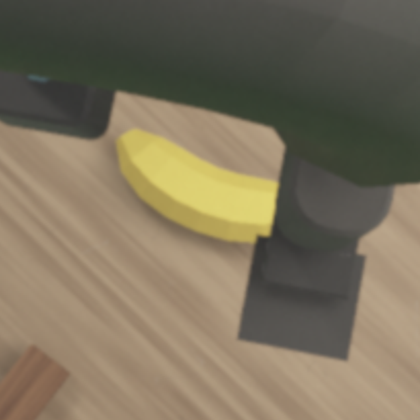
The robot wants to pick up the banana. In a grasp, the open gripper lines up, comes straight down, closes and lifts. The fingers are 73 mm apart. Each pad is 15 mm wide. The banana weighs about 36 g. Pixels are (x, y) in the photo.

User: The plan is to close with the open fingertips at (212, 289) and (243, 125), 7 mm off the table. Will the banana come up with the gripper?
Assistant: Yes.
